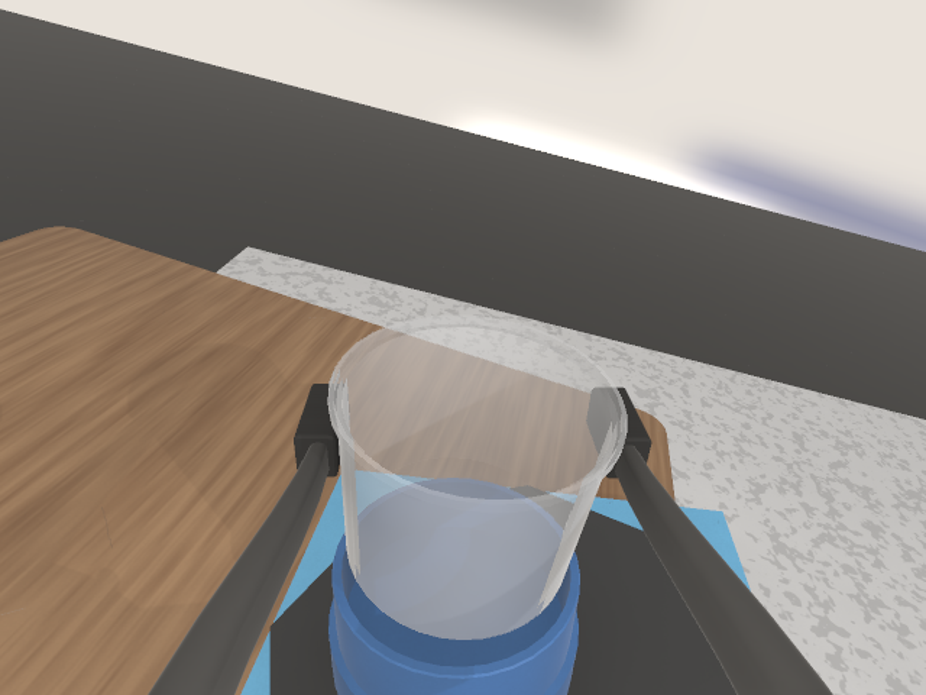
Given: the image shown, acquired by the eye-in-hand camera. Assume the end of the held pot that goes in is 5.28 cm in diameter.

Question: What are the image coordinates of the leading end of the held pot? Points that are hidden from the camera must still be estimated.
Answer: (457, 535)
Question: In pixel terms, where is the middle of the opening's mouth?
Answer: (456, 559)
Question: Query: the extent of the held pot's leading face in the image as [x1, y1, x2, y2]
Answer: [347, 457, 565, 639]
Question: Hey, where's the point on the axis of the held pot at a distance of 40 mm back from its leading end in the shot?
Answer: (476, 406)
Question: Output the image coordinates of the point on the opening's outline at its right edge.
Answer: (569, 564)
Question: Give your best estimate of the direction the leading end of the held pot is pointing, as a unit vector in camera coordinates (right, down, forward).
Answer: [-0.10, 0.83, 0.55]
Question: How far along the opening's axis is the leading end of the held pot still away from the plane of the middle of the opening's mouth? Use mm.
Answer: 8 mm
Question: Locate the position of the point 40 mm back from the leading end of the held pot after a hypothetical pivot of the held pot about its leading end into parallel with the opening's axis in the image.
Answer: (464, 396)
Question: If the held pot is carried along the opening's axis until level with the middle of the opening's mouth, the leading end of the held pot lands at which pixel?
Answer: (456, 558)
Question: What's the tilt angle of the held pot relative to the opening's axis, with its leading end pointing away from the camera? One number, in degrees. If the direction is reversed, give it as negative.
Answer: +4
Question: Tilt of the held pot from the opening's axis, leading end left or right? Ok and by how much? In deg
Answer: left, 4°
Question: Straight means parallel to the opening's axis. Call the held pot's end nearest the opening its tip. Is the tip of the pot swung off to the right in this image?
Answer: No.
